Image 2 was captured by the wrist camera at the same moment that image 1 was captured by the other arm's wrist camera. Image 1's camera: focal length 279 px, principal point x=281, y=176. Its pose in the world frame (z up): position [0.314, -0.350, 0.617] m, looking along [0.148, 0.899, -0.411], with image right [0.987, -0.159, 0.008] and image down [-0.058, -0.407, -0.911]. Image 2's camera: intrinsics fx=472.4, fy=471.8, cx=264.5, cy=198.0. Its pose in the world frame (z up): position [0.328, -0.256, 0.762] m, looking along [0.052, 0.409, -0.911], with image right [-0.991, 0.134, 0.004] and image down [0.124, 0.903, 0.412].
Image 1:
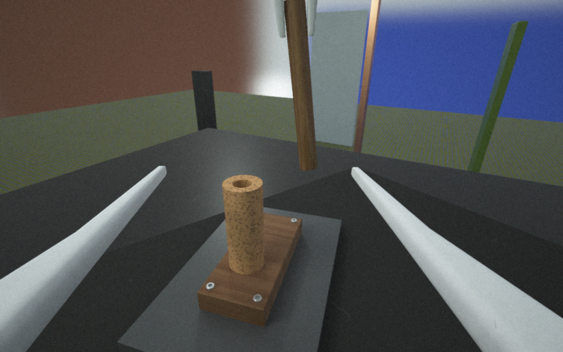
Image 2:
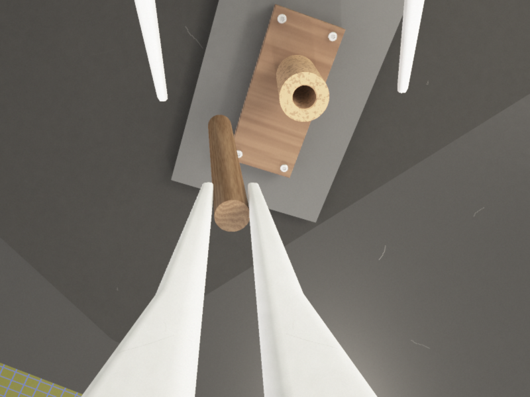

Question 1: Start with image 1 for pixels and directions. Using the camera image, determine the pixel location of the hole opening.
x=242, y=183
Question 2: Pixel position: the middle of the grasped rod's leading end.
x=308, y=167
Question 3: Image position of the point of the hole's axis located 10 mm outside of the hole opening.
x=241, y=166
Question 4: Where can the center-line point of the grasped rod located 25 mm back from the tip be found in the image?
x=305, y=125
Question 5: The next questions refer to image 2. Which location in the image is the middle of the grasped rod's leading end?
x=219, y=125
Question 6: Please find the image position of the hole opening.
x=304, y=97
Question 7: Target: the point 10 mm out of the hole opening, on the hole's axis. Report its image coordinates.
x=306, y=102
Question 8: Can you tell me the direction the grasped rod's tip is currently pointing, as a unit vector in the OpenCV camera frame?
[-0.13, -0.44, 0.89]
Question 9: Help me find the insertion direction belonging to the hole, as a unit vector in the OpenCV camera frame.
[0.00, -0.41, 0.91]
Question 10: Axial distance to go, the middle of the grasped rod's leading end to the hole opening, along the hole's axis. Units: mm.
4.6 mm
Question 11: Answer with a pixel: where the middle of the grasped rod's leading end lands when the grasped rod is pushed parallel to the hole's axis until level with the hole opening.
x=220, y=123
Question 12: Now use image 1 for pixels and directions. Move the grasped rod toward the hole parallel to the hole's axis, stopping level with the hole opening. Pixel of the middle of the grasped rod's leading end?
x=308, y=174
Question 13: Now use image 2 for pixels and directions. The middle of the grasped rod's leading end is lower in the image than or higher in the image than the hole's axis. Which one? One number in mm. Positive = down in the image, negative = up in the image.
11.9
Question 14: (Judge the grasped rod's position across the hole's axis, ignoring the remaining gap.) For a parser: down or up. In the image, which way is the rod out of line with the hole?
down
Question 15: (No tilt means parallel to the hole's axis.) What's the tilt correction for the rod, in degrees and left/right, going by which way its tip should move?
7° right
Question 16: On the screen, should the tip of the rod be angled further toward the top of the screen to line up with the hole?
No
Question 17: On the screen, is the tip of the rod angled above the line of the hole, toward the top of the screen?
Yes
